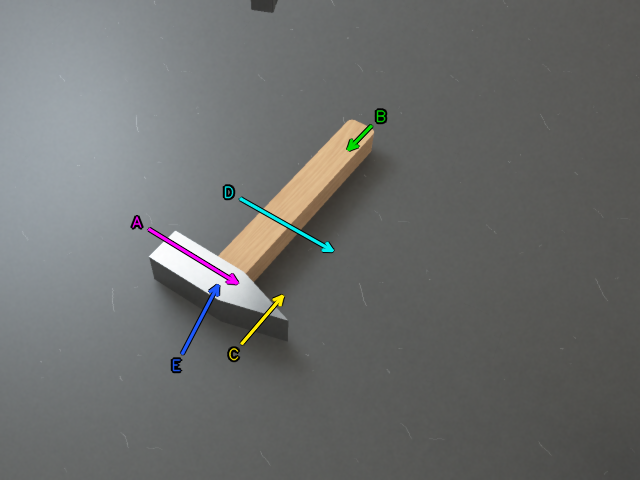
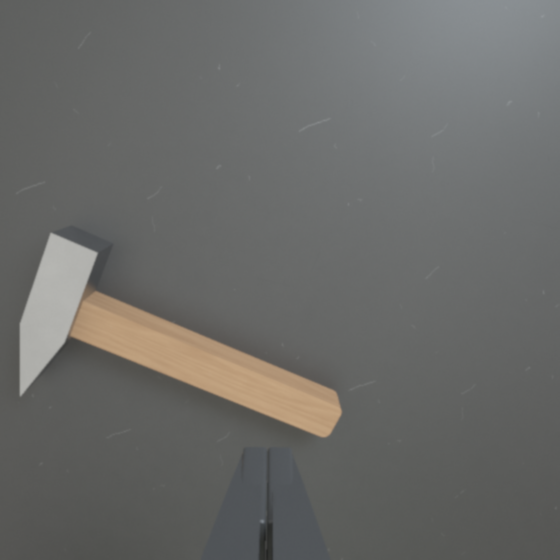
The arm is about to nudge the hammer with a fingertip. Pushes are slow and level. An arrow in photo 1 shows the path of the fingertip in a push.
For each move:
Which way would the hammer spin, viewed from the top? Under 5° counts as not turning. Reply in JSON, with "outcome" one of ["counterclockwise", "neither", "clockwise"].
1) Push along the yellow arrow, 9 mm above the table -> {"outcome": "counterclockwise"}
